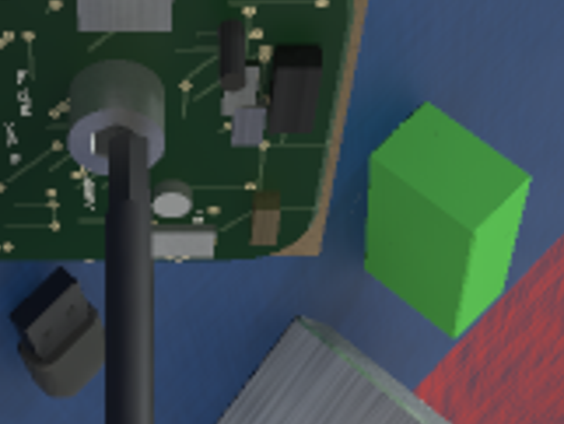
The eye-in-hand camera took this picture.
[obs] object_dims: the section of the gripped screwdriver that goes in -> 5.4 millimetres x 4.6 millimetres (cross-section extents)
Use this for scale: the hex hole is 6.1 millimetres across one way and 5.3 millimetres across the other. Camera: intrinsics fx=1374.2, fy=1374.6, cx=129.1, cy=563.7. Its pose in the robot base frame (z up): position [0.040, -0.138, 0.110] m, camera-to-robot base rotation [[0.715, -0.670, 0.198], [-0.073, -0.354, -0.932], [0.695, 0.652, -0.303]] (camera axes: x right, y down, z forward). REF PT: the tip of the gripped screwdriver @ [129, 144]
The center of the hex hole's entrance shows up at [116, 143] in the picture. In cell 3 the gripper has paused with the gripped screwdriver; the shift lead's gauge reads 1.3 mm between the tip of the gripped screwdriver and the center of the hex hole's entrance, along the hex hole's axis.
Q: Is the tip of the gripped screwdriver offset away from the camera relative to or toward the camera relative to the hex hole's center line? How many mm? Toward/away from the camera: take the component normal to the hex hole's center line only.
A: toward, 1.5 mm
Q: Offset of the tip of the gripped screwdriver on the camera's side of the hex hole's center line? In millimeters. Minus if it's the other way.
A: 1.5
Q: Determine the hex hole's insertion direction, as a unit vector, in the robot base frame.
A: [0.69, -0.07, -0.72]
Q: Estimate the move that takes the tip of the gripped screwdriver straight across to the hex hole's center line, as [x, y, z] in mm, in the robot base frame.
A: [-1.2, -1.3, -1.1]
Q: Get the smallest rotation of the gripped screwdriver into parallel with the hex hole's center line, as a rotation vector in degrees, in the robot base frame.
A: [-2, 0, -2]
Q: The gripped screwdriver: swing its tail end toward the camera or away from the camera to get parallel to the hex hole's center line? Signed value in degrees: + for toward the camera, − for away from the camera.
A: 2
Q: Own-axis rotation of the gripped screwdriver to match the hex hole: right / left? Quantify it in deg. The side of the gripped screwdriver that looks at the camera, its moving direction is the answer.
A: 0 degrees
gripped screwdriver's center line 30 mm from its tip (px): [129, 368]
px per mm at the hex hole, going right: 8.5
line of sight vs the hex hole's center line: 48 degrees
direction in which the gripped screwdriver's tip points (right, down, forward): [0.00, -0.92, 0.38]
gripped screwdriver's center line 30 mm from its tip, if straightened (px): [129, 362]
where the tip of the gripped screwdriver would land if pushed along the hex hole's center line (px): [129, 135]
